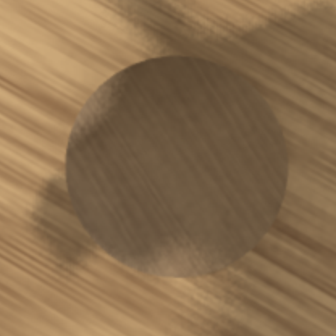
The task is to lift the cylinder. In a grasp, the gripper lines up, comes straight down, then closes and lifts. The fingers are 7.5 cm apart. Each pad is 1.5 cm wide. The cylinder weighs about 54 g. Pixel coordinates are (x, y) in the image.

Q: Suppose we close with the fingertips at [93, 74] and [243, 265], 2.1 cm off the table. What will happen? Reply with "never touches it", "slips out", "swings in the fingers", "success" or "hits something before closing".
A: success
